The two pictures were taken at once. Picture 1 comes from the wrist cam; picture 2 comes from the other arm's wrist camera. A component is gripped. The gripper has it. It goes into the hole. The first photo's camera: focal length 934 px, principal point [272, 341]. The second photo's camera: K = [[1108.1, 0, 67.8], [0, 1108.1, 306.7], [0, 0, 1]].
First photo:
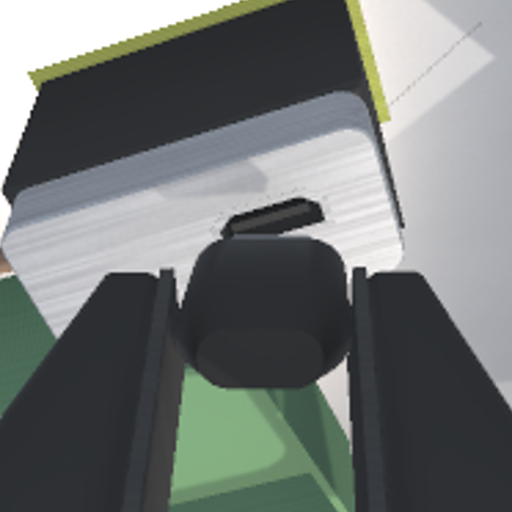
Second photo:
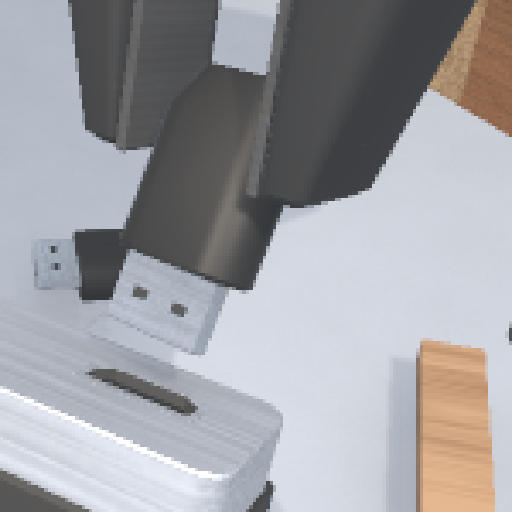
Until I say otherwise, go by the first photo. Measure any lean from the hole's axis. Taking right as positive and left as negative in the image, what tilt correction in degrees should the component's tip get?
-3°
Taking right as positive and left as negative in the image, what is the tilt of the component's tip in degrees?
3°
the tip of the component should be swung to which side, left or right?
left
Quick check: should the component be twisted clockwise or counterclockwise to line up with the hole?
counterclockwise
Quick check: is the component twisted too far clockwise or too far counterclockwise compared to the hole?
clockwise
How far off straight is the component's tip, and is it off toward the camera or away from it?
16°, away from the camera
